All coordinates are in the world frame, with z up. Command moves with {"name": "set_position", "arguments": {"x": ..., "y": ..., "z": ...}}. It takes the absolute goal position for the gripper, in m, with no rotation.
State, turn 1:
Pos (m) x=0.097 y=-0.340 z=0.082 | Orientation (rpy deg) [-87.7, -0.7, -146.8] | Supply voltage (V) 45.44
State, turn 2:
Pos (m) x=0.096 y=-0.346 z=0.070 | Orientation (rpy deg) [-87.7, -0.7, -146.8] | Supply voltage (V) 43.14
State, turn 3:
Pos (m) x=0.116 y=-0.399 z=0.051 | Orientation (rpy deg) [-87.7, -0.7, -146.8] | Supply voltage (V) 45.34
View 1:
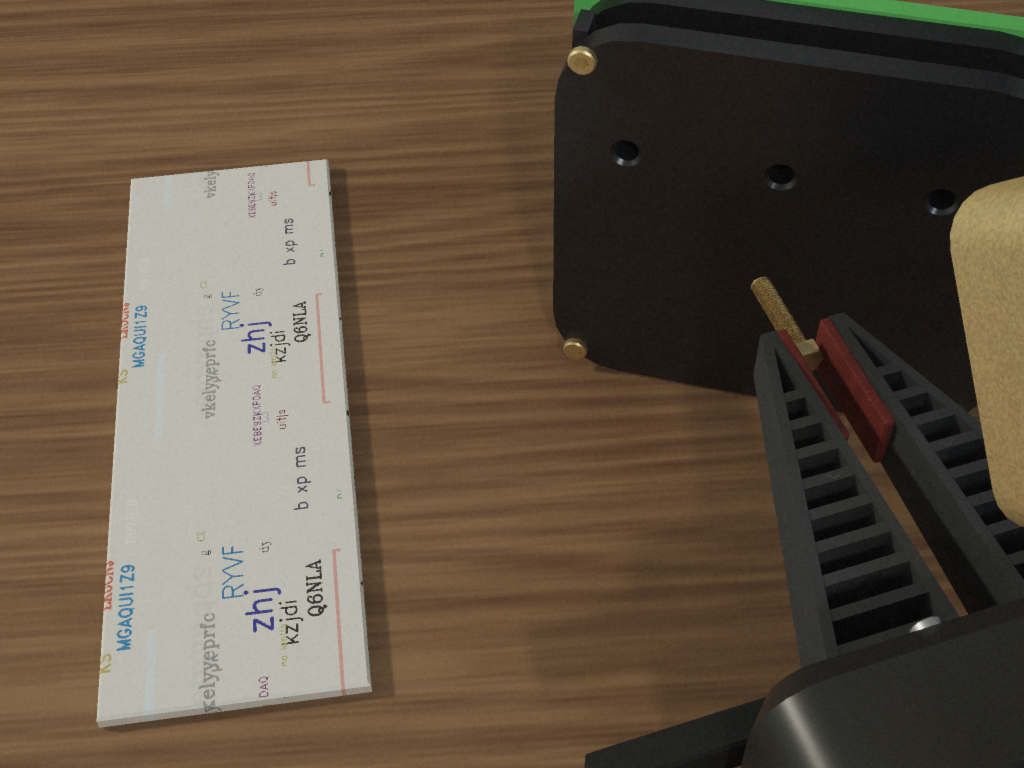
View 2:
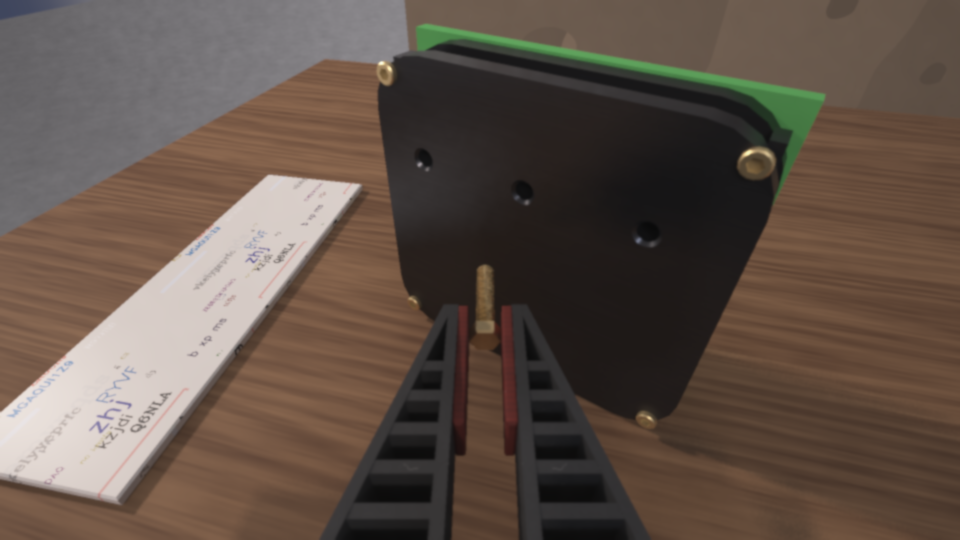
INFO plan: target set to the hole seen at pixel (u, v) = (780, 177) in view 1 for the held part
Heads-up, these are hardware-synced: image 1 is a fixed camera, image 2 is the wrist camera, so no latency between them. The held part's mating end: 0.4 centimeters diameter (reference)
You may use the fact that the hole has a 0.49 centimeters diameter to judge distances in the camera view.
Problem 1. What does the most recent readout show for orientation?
[-87.7, -0.7, -146.8]
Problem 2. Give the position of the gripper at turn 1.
x=0.097 y=-0.340 z=0.082
